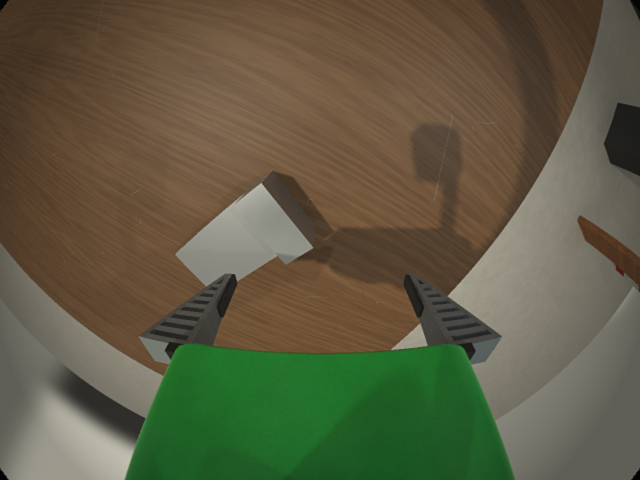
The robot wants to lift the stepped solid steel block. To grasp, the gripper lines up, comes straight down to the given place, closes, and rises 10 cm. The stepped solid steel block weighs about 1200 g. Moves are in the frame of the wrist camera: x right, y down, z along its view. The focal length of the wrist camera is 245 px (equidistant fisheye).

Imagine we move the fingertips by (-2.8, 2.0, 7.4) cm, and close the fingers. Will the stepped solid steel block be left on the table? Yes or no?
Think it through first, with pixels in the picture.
Open fingertips: (235, 286) and (347, 288)
Their height above the table: 2.2 cm
Way in: clear.
Between the pads: nothing. They close 0.7 cm short of it.
Answer: Yes
